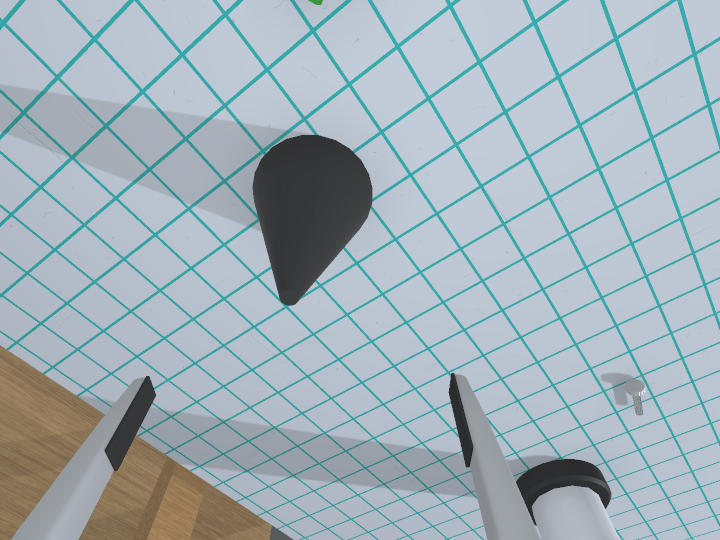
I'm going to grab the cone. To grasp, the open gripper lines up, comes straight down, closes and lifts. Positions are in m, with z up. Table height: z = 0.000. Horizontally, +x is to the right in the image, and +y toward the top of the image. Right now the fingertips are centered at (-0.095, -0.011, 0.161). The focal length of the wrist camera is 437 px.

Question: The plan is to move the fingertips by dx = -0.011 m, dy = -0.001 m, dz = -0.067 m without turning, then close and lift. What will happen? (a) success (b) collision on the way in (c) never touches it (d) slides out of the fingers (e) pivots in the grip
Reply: a

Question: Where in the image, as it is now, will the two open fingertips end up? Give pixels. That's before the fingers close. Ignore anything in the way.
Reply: (188, 278) and (400, 276)
